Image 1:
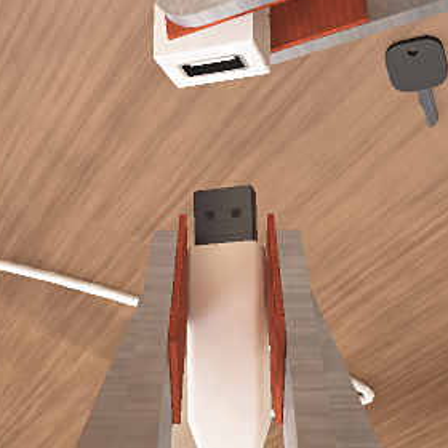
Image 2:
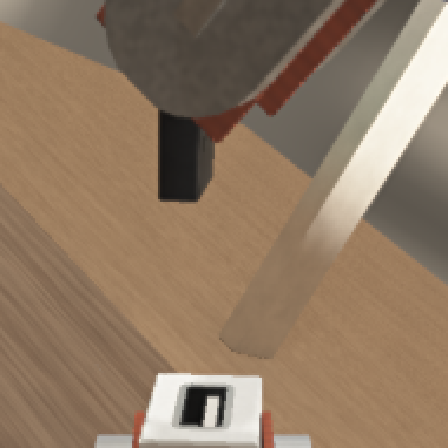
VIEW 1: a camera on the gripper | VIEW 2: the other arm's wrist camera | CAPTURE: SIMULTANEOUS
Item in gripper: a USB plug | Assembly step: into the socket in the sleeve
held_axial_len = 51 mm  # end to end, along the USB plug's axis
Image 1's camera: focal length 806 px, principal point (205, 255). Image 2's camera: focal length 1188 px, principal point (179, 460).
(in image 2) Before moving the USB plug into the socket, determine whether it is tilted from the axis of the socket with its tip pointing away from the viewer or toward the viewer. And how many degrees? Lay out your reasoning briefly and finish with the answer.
If it were straight, the USB plug would be seen about 77° from end-on
It's seen about 76° from end-on
Its back end leans 77 - 76 = 1° toward the viewer, so its tip points away from the viewer
=> Away, 1°
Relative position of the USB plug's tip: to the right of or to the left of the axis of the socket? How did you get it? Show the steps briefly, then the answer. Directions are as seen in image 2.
Tip at (186, 188), socket at (204, 405)
Gap along the axis ≈ 27.4 mm
Pushed straight in, it lands at (186, 411)
Its miss has a component of 17.5 px to the left
Scale that way ≈ 8.13 px/mm
Offset = 17.5 / 8.13 = 2.2 mm
=> Left
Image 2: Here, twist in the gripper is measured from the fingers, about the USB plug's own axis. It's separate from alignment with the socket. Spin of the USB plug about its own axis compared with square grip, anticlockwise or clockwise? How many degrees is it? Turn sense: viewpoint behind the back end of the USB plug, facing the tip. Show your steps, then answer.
Across its tip, its midline runs from (166, 187) to (206, 190)
Square in the fingers, that would run from (168, 186) to (205, 191)
So it's rolled about 13° anticlockwise
=> Anticlockwise, 13°
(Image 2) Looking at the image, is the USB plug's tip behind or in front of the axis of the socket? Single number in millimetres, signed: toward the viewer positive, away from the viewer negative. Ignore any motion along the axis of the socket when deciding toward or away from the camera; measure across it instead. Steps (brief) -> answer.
Image 2: tip at (186, 188), socket at (204, 405)
Image 1: tip at (224, 191), socket at (213, 66)
Let g be the gap along the axis, d the offset away from image 2's camera, and s the offset to the right in image 2
s ≈ -2.2 mm
In image 2 it looks 24.5 mm out along the axis: 0.92 g + 0.39 d = 24.5
In image 1 it looks 2.4 mm across the axis (right is positive): -0.92 d - 0.39 s = 2.4
Solving: g = 27.3 mm, d = -1.7 mm
=> 1.7
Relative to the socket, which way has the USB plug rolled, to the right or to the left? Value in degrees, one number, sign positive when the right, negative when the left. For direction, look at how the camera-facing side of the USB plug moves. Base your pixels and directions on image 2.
-5
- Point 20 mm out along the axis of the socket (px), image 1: (212, 155)
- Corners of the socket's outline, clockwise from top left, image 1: (180, 65), (238, 55), (245, 67), (189, 76)
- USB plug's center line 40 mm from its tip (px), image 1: (229, 390)
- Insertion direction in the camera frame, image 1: [0.00, -0.96, 0.27]
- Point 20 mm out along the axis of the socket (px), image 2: (205, 248)
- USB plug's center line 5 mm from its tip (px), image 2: (187, 144)
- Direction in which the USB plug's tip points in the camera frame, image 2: [-0.02, 0.89, 0.46]
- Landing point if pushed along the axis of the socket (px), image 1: (224, 69)
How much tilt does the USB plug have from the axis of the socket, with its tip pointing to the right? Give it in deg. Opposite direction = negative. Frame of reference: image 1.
-1
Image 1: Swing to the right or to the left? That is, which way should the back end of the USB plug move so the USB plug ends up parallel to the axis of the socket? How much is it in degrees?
Left, 1°
